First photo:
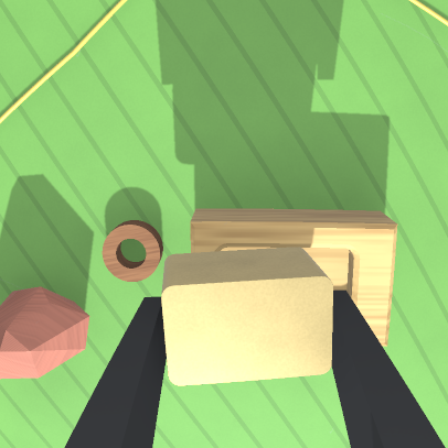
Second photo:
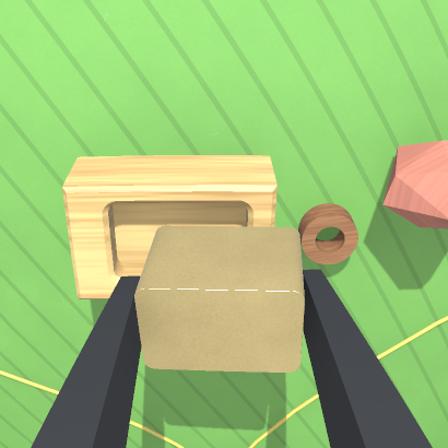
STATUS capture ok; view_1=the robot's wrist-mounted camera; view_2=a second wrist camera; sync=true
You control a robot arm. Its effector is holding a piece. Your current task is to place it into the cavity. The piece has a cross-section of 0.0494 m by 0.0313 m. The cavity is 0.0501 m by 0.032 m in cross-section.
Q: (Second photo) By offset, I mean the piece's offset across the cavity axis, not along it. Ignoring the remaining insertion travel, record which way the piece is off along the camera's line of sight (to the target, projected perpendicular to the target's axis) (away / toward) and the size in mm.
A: Away, 2 mm

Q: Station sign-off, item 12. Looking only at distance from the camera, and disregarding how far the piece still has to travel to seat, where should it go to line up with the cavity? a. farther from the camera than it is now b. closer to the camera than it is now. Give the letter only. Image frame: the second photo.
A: b

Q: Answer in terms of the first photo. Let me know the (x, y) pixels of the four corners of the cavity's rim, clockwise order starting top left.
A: (217, 248), (355, 249), (350, 331), (218, 331)

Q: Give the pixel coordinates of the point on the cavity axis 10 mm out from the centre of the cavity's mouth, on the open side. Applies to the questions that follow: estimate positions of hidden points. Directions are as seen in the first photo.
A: (288, 299)

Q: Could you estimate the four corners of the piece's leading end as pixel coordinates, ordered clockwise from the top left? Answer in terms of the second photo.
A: (154, 225), (300, 227), (296, 302), (162, 300)

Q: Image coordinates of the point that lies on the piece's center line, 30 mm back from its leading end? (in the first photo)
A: (247, 323)

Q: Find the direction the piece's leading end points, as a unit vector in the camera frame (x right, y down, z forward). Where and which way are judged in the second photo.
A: [0.06, -0.56, 0.83]

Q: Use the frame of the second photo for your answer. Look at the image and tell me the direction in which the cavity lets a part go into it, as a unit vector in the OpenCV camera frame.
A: [-0.03, -0.56, 0.83]

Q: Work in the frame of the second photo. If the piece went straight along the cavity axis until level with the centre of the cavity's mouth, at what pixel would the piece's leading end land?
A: (227, 249)

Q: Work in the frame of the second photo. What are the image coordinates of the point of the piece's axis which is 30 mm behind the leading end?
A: (221, 317)

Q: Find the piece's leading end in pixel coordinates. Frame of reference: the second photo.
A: (228, 265)

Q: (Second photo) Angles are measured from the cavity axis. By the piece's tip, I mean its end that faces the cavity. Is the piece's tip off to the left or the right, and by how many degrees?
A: The right, 5°

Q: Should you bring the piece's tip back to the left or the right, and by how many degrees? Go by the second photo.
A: The left, 5°

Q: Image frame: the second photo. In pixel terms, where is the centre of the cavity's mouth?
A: (178, 244)

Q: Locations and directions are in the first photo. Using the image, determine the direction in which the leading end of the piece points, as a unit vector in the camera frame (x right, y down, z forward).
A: [-0.12, -0.31, 0.94]

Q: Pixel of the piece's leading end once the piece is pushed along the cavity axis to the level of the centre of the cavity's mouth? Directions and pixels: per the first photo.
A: (237, 284)

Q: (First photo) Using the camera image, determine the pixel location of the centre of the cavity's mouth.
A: (286, 290)

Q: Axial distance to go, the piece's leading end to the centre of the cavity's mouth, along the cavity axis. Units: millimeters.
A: 11 mm

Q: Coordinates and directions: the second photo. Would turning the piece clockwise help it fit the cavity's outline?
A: Yes.

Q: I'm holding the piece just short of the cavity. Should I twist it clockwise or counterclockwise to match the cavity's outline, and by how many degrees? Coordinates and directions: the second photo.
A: Clockwise, 2 degrees.

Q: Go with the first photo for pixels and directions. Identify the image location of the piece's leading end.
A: (237, 293)
